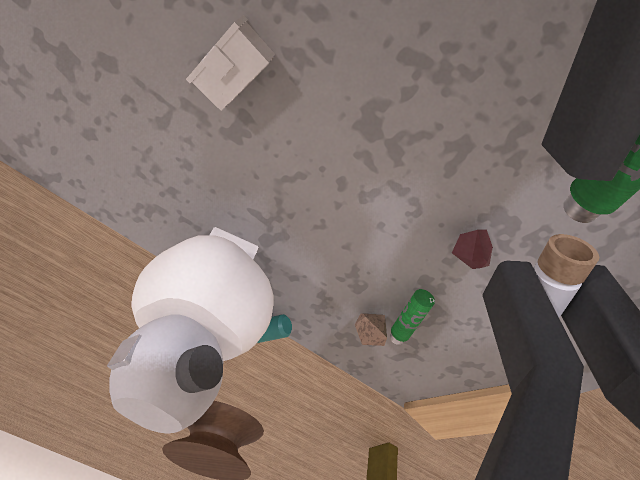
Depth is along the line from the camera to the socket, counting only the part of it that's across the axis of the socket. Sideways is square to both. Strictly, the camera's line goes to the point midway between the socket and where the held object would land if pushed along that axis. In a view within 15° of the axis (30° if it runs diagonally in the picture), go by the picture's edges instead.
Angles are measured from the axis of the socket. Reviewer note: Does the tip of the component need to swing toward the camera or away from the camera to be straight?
The tip needs to swing 15° toward the camera.
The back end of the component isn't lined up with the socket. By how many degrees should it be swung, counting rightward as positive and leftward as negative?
-11°
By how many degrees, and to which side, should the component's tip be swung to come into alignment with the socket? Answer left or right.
11 degrees, right
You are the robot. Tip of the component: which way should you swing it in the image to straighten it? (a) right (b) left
a
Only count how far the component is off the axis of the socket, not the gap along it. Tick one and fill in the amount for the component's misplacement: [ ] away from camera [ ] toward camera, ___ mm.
Away from camera, 2 mm
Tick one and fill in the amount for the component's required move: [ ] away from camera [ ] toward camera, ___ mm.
Toward camera, 2 mm
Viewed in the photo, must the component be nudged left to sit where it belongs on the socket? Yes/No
No
